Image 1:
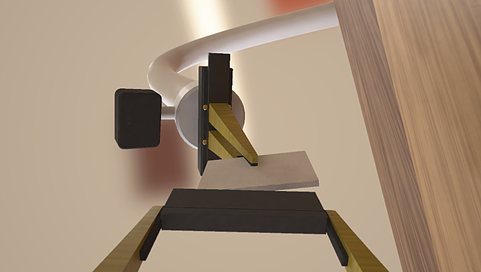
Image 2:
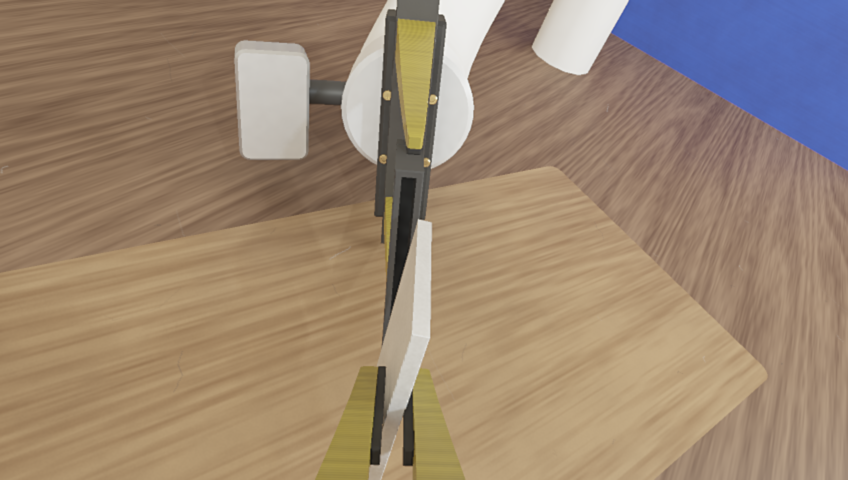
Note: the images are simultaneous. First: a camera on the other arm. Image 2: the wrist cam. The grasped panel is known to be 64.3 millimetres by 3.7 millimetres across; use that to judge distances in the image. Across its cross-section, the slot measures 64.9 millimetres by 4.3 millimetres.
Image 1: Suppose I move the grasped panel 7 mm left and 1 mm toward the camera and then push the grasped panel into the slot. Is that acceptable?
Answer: No. Turn the grasped panel 8° counterclockwise, as seen from its back end. Then make that move, and guide it straight in.
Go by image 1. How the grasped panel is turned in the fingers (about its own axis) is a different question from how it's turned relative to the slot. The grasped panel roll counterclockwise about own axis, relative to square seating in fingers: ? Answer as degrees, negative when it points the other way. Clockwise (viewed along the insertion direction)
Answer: -10
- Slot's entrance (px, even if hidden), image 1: (243, 197)
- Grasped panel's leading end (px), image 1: (256, 189)
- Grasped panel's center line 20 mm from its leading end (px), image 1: (256, 173)
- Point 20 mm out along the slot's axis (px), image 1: (244, 181)
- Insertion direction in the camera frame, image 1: [-0.01, 0.26, -0.97]
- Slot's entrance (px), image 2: (400, 273)
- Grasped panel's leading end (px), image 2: (398, 310)
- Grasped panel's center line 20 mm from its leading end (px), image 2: (394, 358)
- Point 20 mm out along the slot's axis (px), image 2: (399, 314)
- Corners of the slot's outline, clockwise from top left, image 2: (401, 176), (416, 178), (399, 352), (387, 351)
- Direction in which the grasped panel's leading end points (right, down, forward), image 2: [0.02, -0.54, 0.84]
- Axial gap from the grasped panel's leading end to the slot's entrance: 10 mm
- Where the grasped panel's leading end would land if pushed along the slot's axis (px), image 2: (399, 290)
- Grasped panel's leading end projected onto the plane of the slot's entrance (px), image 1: (257, 198)
